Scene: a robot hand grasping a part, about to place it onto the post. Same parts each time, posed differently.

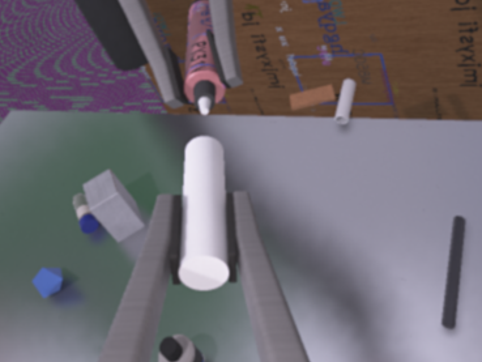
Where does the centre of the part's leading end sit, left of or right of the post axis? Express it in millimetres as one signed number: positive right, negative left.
0.0

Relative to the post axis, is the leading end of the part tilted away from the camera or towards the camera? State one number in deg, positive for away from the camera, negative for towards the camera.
0

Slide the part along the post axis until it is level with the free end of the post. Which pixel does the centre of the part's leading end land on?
(204, 111)

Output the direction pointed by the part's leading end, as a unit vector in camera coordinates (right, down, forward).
[-0.02, -0.48, 0.88]

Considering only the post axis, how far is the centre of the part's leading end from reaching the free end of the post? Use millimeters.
24.3 mm

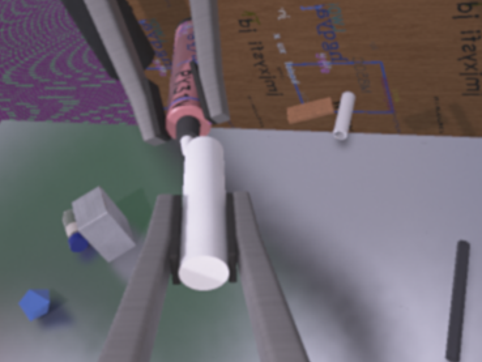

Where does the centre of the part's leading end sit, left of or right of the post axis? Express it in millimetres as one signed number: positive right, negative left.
6.0

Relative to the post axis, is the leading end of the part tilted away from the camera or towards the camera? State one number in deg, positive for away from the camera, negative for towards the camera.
0

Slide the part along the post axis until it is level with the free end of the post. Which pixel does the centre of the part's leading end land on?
(204, 148)

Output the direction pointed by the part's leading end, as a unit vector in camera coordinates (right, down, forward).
[-0.02, -0.48, 0.88]

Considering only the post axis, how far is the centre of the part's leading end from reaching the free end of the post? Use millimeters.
1.4 mm
